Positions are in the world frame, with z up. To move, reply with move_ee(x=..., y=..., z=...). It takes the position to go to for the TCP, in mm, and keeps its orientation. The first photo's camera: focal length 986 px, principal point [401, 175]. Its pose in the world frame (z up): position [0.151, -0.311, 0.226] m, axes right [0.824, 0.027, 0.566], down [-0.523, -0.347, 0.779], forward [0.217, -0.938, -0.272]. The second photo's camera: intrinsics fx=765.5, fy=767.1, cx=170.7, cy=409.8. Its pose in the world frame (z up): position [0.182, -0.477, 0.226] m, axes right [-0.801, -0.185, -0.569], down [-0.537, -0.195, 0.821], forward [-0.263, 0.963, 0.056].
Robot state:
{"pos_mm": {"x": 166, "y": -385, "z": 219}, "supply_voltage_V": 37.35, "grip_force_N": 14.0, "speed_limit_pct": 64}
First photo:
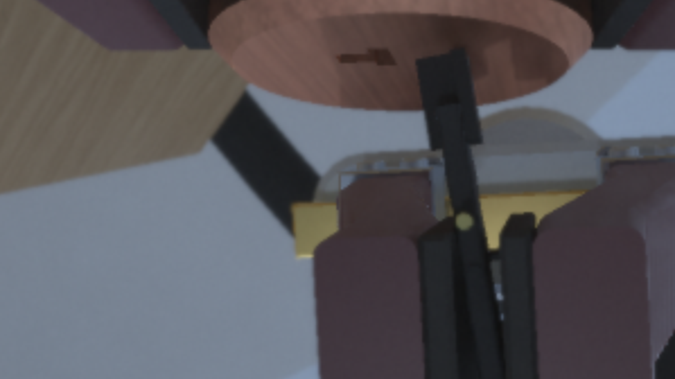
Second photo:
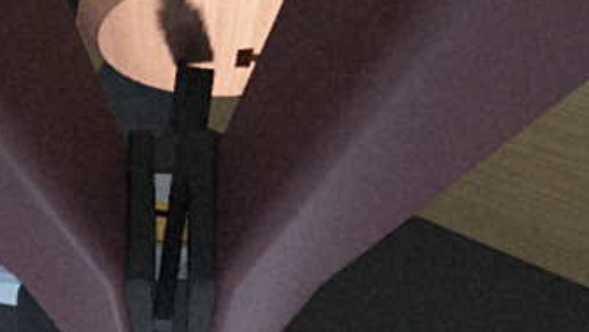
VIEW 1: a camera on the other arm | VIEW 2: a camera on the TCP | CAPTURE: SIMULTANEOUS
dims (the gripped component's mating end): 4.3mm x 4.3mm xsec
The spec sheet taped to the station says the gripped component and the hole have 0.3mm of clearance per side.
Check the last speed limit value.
64%
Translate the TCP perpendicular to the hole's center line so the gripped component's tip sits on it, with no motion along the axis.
move_ee(x=161, y=-388, z=215)
